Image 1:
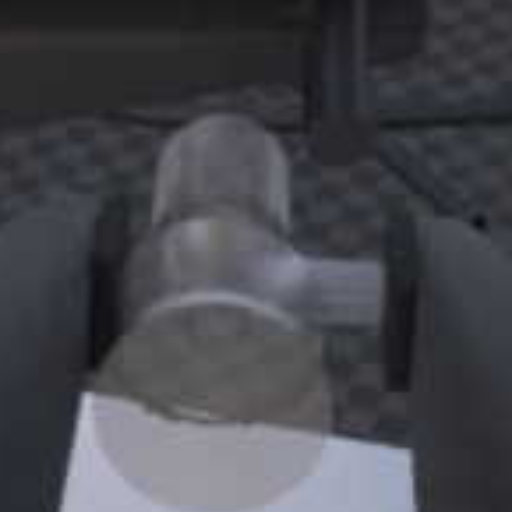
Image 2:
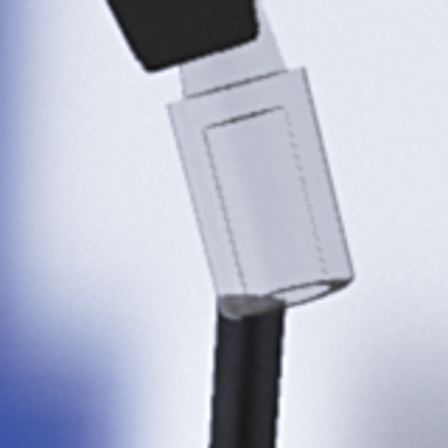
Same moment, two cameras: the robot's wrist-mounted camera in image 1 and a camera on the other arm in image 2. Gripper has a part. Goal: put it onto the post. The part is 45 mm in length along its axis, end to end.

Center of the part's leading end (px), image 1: (222, 174)
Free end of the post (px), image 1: (339, 140)
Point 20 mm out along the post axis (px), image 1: (346, 294)
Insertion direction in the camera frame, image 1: [0.03, -0.64, 0.77]
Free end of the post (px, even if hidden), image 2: (251, 299)
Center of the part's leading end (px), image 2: (288, 297)
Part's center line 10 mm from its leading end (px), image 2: (258, 178)
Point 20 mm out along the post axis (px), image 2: (266, 66)
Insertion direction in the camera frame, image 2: [-0.05, 0.96, 0.27]
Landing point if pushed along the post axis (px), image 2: (287, 318)
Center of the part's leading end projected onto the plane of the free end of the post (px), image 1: (223, 162)
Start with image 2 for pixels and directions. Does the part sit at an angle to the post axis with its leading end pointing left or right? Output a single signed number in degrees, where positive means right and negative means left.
17.9
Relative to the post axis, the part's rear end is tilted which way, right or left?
Left
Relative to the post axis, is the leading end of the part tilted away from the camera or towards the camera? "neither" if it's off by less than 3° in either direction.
neither
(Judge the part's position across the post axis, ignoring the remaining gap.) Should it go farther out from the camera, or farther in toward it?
Farther out from the camera, 10.1 mm.
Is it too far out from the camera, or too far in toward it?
Too far in toward the camera, 10.1 mm.
